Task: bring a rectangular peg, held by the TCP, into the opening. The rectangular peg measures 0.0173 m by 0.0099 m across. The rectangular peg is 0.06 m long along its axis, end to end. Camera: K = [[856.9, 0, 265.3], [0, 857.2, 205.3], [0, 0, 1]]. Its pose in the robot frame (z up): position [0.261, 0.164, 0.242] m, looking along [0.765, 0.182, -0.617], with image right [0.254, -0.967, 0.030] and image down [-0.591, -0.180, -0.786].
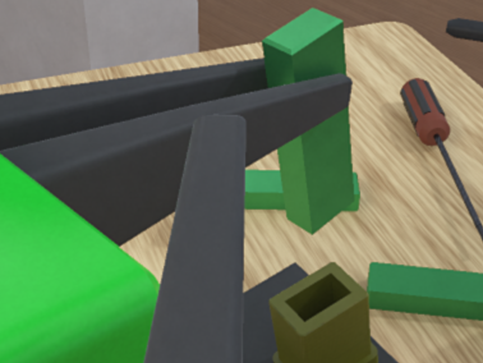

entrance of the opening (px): [318, 296]
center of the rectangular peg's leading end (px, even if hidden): [321, 212]
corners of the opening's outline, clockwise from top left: [284, 301], [331, 272], [351, 292], [304, 322]
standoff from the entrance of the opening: 34 mm
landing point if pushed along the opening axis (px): [329, 291]

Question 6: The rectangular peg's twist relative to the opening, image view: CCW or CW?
CCW

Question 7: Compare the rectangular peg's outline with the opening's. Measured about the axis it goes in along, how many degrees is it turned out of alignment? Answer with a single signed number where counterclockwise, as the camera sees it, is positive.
+10.1 degrees

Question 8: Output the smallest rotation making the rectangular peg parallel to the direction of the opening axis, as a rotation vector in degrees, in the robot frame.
[0, 0, 0]

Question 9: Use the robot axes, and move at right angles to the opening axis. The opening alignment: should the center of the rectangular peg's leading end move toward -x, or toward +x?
-x

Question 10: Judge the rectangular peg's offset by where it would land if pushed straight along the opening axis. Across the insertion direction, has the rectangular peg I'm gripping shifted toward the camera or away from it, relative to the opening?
It has shifted away from the camera.

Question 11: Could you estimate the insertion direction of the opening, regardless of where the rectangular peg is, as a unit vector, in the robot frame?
[0.13, -0.12, -0.98]

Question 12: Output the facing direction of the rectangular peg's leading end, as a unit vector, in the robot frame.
[0.13, -0.12, -0.98]
